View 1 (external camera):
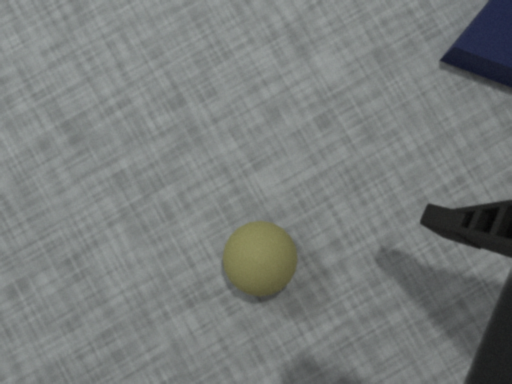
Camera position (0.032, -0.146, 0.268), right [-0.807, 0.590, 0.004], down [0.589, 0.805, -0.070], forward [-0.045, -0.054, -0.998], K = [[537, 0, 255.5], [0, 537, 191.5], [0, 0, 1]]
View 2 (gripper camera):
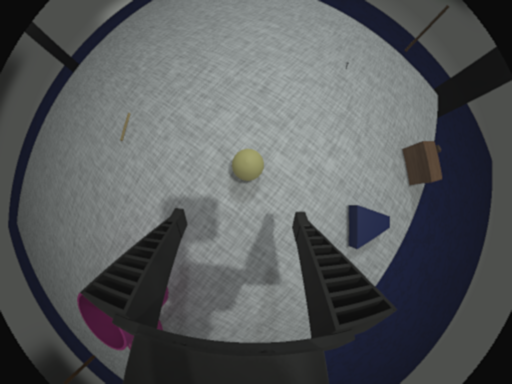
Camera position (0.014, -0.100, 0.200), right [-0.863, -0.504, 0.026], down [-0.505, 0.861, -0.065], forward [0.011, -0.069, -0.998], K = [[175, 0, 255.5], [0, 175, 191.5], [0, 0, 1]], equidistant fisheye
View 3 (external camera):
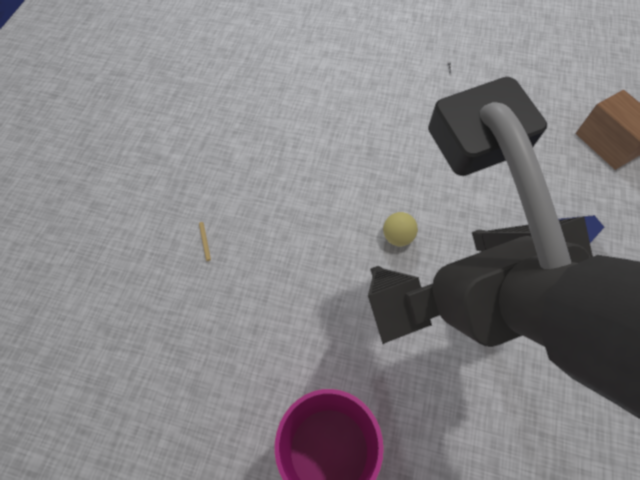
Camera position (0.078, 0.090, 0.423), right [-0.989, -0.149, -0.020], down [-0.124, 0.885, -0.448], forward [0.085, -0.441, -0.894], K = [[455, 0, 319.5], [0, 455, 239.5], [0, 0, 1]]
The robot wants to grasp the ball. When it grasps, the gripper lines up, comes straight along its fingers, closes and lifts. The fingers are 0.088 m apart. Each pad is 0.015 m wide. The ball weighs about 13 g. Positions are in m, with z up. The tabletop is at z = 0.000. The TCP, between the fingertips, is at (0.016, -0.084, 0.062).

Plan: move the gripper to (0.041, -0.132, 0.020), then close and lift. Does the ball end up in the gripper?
Yes.

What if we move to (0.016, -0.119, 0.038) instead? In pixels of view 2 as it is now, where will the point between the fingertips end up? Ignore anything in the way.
(259, 185)

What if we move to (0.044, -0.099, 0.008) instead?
(227, 190)
